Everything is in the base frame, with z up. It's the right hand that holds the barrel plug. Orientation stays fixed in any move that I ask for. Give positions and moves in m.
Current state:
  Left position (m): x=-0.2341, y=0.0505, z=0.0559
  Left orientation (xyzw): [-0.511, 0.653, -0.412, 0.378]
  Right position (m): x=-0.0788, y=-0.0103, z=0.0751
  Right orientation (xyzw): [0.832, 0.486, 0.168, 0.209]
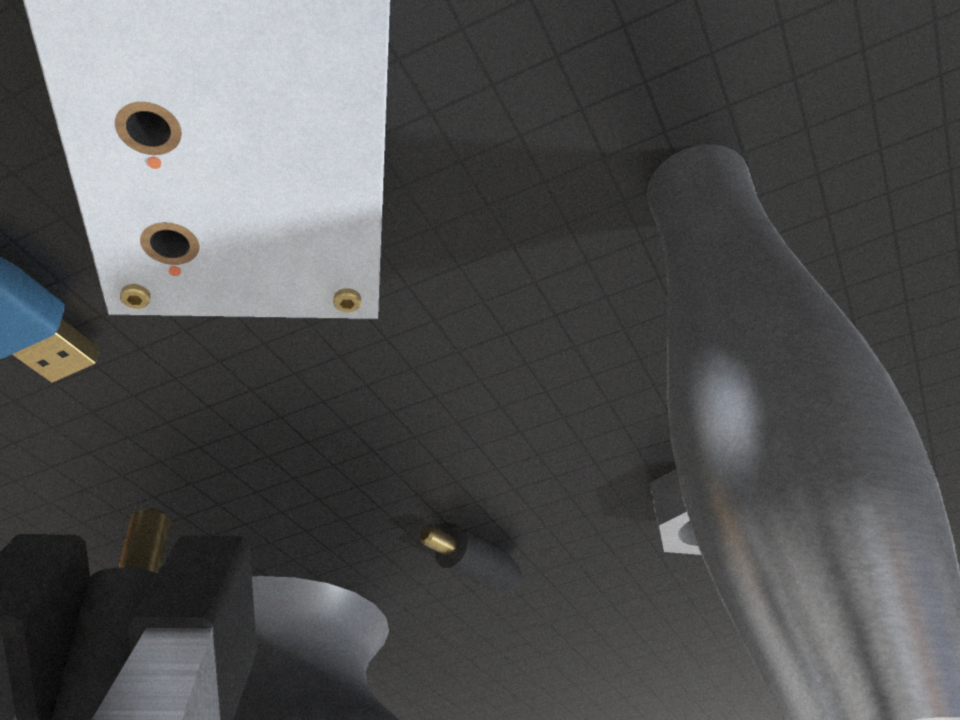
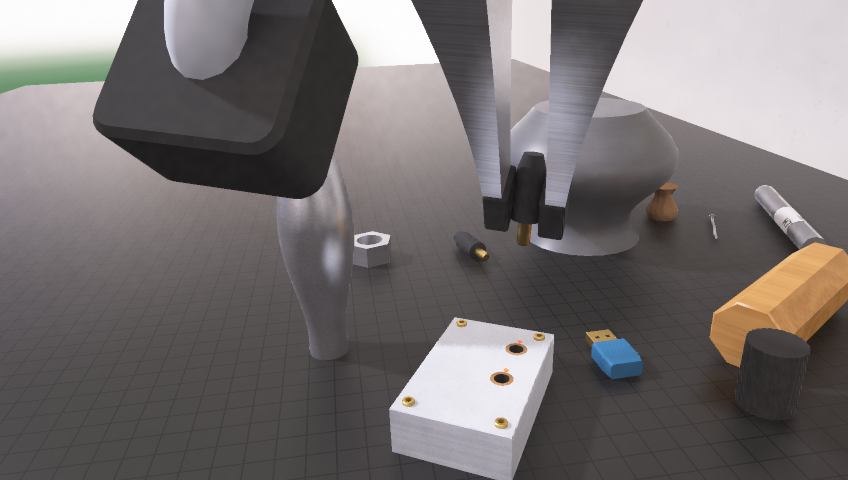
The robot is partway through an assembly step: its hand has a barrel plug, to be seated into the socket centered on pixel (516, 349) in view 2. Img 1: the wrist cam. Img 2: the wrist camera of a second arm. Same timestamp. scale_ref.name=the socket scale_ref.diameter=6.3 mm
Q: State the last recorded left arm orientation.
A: [-0.511, 0.653, -0.412, 0.378]

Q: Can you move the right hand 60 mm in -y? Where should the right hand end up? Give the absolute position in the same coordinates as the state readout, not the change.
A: x=-0.0788, y=-0.0703, z=0.0751

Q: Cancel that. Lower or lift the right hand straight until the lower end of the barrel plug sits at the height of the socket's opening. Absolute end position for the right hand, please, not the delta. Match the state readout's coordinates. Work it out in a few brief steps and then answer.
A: Now at x=-0.0788, y=-0.0103, z=0.0751
Move by x=0.0000, y=0.0000, z=-0.0433
x: -0.0788 + 0.0000 = -0.0788
y: -0.0103 + 0.0000 = -0.0103
z: 0.0751 - 0.0433 = 0.0318
So: x=-0.0788, y=-0.0103, z=0.0318
